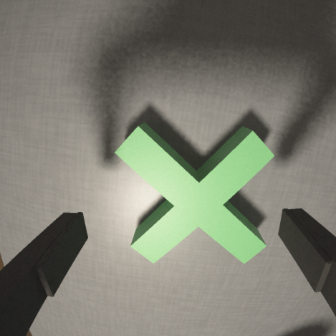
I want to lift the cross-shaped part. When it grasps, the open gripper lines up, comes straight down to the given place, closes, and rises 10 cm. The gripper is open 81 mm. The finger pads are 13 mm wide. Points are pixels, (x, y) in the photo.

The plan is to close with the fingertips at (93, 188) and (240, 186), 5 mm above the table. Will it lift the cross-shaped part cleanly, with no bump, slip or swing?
Yes
